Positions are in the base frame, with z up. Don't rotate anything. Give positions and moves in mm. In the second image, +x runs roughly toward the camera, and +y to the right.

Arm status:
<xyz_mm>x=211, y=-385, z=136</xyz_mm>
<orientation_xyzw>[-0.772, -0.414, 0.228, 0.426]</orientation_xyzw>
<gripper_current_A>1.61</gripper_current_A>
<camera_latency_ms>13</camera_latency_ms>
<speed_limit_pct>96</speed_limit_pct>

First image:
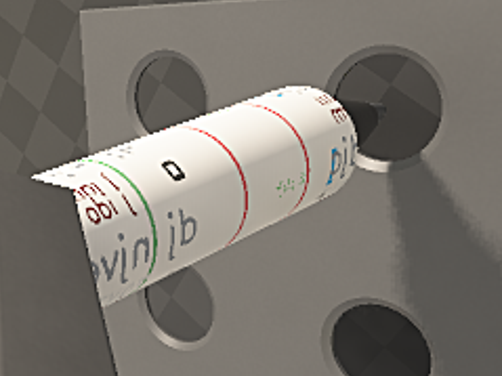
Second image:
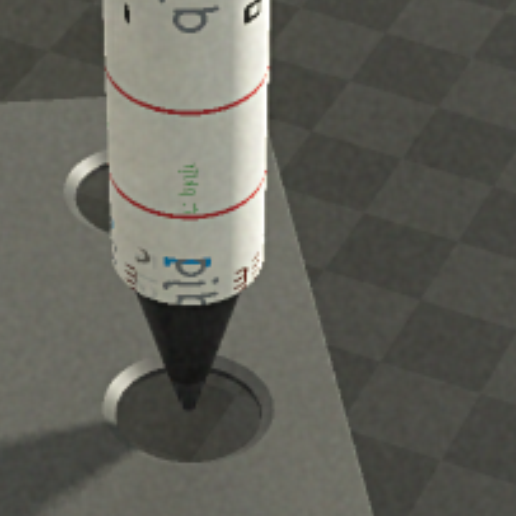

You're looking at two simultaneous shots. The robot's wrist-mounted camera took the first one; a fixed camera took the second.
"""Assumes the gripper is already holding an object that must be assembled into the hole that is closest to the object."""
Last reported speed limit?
96%
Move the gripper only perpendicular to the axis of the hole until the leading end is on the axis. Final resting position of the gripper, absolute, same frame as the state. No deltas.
x=211, y=-385, z=136
